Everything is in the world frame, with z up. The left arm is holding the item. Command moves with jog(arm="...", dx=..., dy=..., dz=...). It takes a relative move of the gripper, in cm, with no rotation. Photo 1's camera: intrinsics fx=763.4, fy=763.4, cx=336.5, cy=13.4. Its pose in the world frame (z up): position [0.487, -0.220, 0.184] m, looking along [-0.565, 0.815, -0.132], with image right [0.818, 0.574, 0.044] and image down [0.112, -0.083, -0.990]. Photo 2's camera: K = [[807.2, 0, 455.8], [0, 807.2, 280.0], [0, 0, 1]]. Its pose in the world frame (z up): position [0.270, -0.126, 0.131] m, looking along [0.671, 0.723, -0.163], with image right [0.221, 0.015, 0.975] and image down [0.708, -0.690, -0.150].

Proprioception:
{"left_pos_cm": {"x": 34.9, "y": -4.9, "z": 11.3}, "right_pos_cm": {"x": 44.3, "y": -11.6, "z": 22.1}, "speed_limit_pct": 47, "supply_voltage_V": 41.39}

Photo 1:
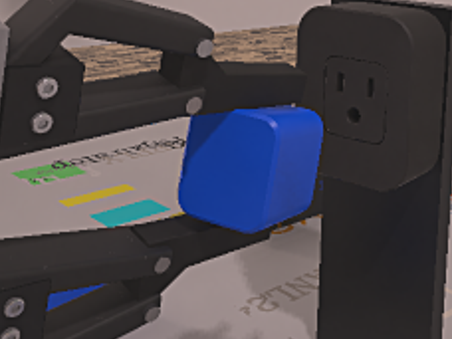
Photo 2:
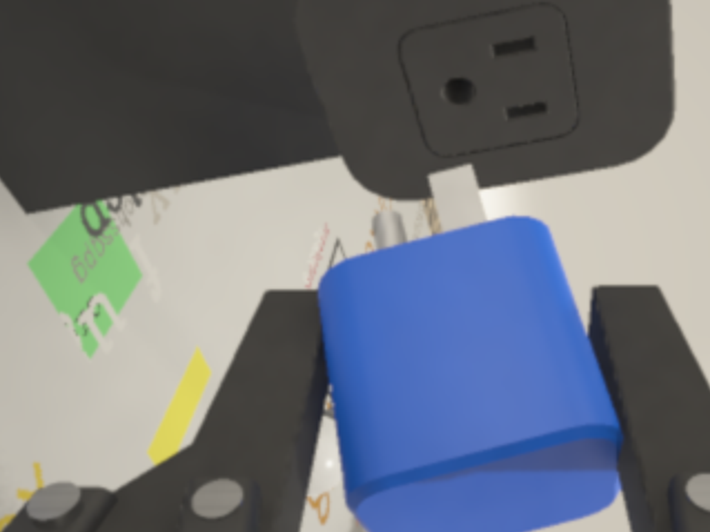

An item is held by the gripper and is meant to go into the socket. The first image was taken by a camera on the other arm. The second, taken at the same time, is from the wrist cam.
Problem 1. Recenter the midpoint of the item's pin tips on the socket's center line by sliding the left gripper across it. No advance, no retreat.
jog(arm="left", dx=0.0, dy=0.0, dz=1.1)
